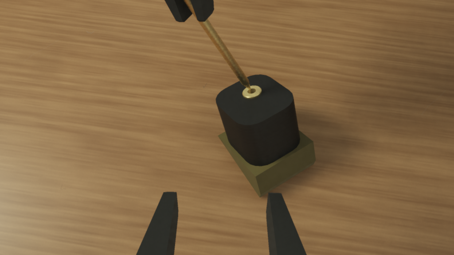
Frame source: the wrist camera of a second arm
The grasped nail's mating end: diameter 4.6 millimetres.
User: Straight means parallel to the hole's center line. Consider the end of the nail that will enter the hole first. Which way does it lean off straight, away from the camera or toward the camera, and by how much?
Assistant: Away from the camera, 7°
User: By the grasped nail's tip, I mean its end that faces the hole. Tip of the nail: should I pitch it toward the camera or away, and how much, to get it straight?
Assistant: Toward, 7°
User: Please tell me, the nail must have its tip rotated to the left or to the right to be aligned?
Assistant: To the left.
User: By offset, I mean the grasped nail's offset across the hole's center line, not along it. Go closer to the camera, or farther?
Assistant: Farther.
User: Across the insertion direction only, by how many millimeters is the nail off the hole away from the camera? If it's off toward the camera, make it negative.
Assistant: -2.4 mm
